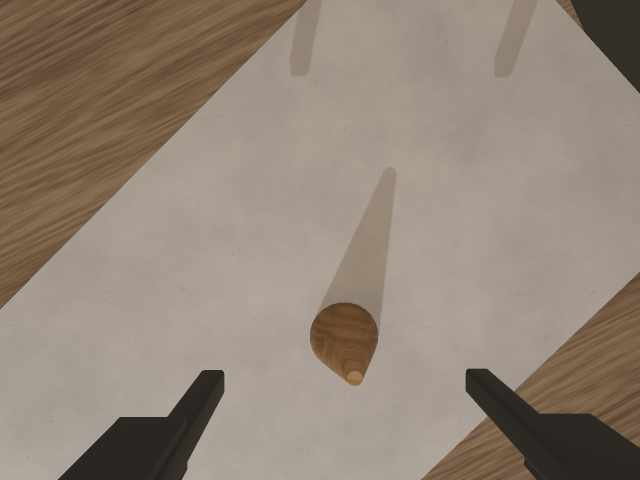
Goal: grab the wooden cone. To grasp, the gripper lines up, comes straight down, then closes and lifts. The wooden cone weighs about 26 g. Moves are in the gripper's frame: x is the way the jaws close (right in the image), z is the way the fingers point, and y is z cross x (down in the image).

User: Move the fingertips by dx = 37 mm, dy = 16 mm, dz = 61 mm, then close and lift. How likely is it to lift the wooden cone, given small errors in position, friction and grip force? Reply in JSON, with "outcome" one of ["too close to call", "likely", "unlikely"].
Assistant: {"outcome": "too close to call"}

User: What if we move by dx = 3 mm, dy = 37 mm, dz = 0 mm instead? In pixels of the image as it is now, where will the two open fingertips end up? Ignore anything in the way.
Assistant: (232, 468) and (468, 466)

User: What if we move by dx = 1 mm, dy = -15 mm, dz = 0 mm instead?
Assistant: (228, 346) and (468, 344)
